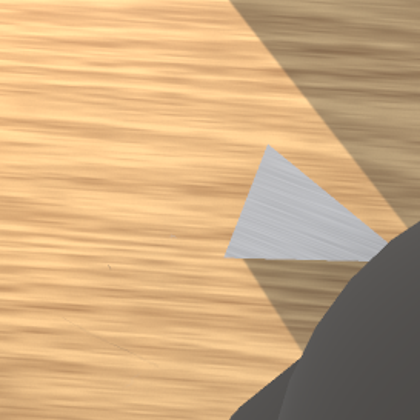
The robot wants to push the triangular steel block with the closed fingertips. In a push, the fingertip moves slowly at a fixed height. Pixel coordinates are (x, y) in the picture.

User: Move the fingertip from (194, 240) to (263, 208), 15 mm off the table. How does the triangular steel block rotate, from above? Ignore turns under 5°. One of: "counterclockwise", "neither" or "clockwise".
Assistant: clockwise

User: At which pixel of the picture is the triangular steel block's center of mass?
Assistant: (303, 222)

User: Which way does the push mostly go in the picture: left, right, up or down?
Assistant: right
